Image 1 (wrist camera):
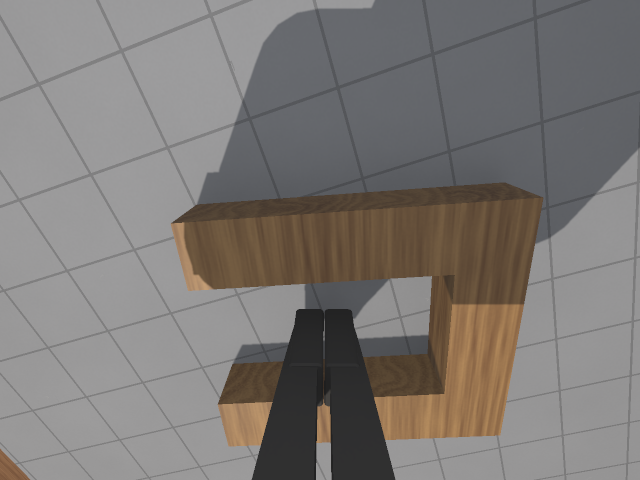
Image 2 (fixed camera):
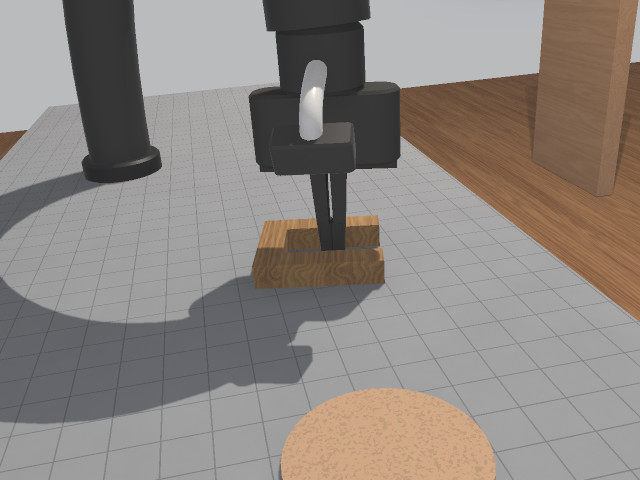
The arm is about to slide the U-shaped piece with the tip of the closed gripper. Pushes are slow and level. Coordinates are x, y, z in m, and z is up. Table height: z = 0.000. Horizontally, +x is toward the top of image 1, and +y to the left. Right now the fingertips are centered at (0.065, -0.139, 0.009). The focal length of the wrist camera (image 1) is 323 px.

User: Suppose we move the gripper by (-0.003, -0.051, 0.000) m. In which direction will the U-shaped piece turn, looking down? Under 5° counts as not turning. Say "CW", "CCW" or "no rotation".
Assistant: no rotation

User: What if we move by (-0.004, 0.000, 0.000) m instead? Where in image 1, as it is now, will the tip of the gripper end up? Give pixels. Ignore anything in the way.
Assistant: (324, 336)
